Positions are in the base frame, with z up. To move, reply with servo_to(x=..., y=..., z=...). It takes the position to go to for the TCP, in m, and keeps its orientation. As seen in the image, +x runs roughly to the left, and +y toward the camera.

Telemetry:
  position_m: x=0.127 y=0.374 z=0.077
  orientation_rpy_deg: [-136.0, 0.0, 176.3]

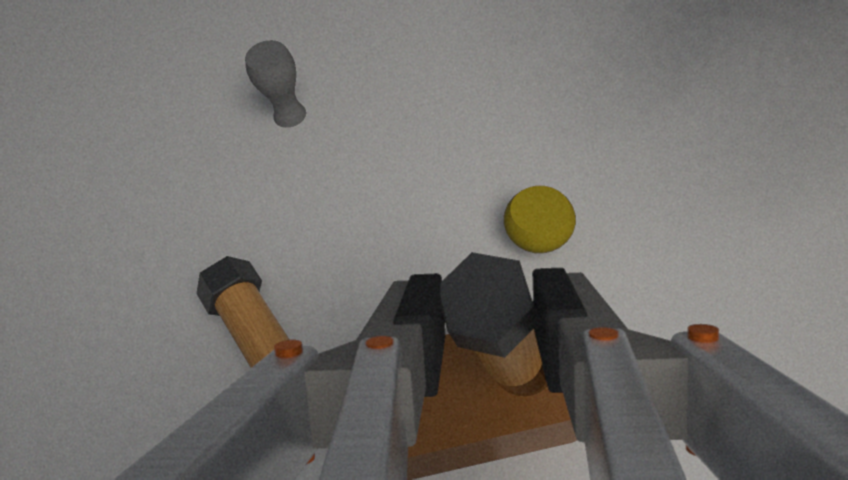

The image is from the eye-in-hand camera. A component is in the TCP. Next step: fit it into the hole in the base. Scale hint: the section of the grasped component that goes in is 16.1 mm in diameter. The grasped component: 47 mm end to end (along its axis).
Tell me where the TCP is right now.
x=0.127 y=0.374 z=0.077
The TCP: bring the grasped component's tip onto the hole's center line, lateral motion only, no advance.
servo_to(x=0.124, y=0.370, z=0.077)
